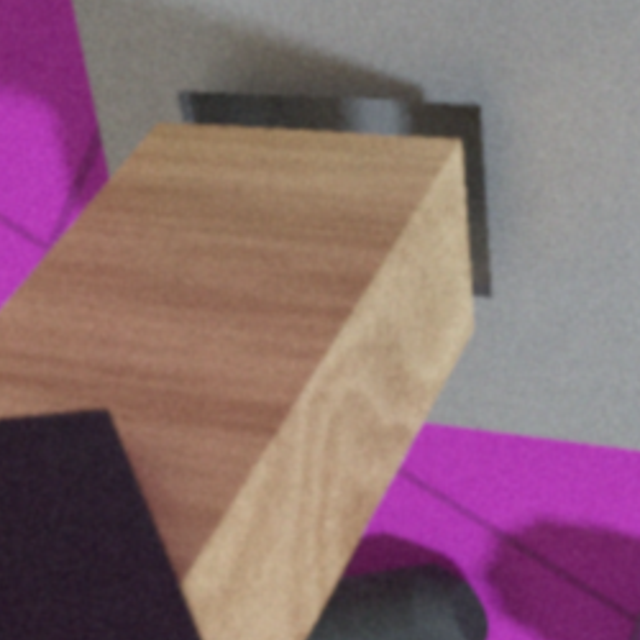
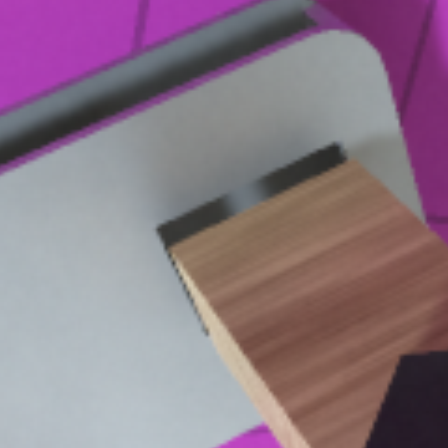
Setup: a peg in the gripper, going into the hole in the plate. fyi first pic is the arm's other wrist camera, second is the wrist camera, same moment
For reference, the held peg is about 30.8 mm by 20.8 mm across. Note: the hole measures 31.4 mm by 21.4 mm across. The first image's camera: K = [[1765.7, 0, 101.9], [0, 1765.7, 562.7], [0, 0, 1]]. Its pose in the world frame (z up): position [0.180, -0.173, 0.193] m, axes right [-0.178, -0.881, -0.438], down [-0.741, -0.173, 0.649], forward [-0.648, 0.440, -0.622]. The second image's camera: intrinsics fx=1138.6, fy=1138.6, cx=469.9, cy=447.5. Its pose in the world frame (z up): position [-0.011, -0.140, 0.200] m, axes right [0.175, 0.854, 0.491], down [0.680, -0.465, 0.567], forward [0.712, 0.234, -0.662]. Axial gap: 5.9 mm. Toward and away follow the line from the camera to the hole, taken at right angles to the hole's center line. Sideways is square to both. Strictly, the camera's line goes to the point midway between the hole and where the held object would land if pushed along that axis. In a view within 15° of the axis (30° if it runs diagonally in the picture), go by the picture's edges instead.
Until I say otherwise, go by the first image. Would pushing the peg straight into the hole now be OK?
Yes. It's lined up and straight, so push it straight in.

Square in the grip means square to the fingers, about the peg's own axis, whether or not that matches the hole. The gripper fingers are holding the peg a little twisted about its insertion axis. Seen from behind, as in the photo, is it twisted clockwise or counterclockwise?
Counterclockwise

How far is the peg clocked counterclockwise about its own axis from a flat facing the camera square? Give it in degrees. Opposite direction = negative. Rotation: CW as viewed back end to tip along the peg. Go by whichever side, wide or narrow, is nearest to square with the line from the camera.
36
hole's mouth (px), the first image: (334, 194)
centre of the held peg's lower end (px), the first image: (315, 225)
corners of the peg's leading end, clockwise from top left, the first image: (157, 122), (460, 139), (473, 329), (191, 299)
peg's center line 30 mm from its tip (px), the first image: (191, 407)
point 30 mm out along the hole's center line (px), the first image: (215, 367)
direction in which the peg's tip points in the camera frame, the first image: [0.44, -0.65, 0.62]
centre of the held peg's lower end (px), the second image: (285, 257)
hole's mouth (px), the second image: (272, 239)
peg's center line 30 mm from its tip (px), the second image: (369, 357)
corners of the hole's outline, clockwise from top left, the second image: (154, 227), (341, 139), (375, 250), (206, 335)
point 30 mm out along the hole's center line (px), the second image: (352, 335)
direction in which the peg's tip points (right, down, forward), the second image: [-0.49, -0.57, 0.66]
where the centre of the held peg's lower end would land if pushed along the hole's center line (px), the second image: (270, 240)
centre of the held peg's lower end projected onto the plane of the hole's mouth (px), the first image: (337, 194)
